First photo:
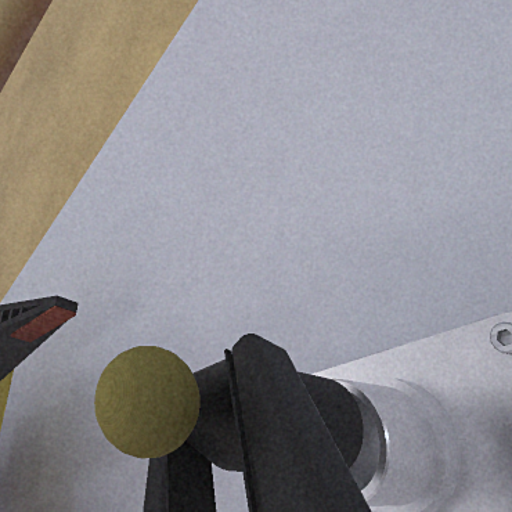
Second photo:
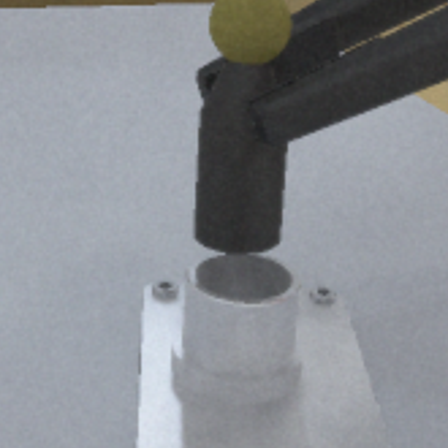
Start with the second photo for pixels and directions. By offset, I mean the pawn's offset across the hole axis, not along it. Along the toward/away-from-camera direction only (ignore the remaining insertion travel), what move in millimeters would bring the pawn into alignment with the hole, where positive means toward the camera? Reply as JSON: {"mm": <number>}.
{"mm": 2.8}
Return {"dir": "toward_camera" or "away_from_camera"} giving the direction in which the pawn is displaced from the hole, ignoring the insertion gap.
{"dir": "away_from_camera"}
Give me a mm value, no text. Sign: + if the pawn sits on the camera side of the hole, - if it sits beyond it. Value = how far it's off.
-2.8
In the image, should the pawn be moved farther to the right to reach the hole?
Yes
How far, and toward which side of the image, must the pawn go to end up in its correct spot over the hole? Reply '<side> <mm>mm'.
right 2.1mm
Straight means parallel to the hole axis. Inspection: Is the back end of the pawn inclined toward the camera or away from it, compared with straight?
The back end is inclined 4° away from the camera.
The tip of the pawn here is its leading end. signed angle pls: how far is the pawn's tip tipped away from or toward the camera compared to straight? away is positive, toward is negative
-4°
